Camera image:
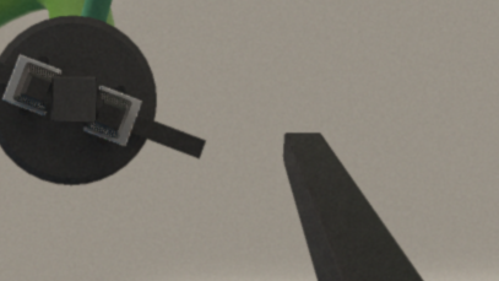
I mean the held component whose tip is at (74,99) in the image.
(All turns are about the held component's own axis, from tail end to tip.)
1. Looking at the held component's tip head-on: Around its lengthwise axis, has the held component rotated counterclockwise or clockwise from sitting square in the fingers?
counterclockwise

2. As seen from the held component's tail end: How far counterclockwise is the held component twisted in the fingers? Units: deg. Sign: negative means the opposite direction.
-20

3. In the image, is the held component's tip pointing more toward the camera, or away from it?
toward

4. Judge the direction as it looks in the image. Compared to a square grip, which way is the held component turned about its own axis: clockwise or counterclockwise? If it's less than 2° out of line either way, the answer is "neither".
counterclockwise
